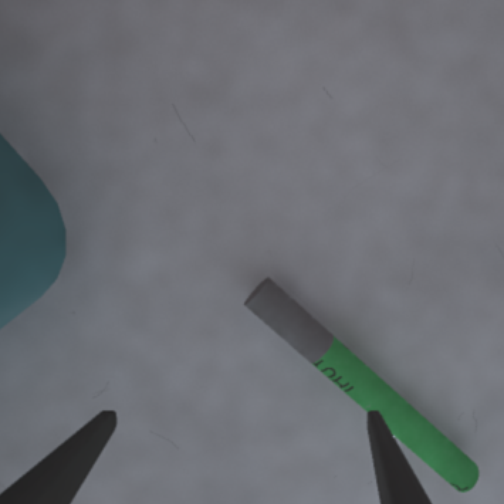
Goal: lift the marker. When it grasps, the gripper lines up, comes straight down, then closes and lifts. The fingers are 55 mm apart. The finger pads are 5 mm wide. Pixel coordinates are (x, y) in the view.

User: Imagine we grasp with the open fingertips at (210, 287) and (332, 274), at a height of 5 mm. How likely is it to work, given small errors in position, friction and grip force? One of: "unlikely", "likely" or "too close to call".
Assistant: unlikely
